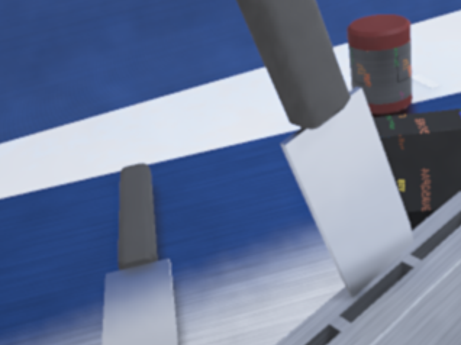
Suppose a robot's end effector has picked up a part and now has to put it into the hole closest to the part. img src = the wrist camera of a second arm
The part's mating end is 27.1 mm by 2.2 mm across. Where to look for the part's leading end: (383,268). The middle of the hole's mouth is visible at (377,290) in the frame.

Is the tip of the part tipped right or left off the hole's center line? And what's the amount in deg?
13.5° right
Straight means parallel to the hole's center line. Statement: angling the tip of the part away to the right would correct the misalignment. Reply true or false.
false
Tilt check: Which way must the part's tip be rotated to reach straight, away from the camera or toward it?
The tip must be rotated 3.7° toward the camera.
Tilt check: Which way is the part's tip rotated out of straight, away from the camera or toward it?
The tip is rotated 3.7° away from the camera.
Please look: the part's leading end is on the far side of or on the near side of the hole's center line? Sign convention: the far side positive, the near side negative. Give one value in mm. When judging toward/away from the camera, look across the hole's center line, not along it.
6.0
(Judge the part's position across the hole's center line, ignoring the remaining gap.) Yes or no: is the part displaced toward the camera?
No
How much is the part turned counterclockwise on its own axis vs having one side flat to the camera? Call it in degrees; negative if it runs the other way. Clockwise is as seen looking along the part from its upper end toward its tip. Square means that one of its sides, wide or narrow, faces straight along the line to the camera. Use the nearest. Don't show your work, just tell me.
30.5
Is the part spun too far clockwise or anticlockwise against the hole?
clockwise
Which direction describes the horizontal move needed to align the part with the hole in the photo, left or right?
Left
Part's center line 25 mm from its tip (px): (358,205)
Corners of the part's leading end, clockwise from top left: (350,296), (411,240), (414,241), (353,298)
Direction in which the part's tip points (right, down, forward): [0.38, 0.81, 0.44]
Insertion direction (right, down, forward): [0.15, 0.88, 0.45]
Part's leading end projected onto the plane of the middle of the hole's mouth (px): (383,276)
